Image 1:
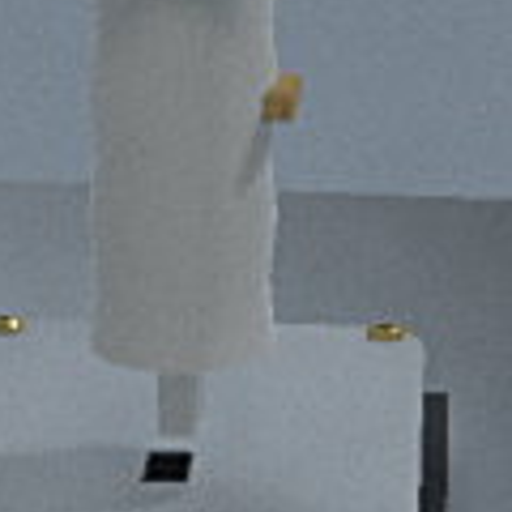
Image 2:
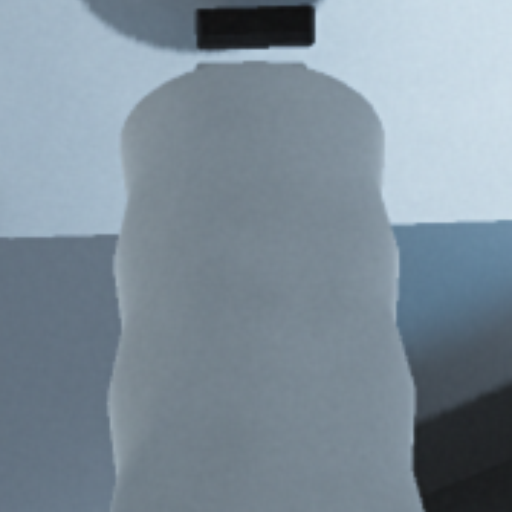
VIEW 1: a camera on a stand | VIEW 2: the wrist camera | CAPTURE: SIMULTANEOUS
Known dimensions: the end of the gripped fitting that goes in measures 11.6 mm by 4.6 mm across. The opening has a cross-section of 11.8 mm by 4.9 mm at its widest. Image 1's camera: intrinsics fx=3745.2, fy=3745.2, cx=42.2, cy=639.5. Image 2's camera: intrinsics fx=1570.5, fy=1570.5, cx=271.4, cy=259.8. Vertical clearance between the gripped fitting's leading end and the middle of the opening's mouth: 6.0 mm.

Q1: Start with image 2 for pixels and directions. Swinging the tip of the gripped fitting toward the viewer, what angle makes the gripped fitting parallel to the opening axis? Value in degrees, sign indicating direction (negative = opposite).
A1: 0
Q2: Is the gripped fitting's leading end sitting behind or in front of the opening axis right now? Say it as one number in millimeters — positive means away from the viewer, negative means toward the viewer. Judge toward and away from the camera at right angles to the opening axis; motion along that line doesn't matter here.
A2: 1.8
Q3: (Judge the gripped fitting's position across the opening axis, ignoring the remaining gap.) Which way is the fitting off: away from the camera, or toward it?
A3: away
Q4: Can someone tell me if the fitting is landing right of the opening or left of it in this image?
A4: It's landing left of it.
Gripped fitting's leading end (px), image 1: (181, 423)
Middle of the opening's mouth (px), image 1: (167, 466)
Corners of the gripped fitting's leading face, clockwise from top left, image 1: (170, 409), (204, 411), (194, 437), (159, 436)
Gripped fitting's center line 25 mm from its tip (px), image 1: (182, 231)
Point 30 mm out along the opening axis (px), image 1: (168, 237)
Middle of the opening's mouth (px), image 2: (255, 28)
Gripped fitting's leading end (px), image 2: (250, 78)
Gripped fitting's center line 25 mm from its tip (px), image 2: (256, 252)
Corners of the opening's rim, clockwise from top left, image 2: (199, 12), (310, 8), (309, 43), (201, 47)
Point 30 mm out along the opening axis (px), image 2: (263, 231)
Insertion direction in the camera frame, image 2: [-0.03, -0.75, 0.67]
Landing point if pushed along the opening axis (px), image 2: (248, 41)
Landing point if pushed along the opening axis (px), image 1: (181, 468)
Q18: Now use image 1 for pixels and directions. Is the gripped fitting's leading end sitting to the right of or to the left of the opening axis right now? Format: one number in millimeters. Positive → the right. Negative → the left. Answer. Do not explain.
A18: 1.8
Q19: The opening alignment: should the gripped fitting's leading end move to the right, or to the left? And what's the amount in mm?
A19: Left, 1.8 mm
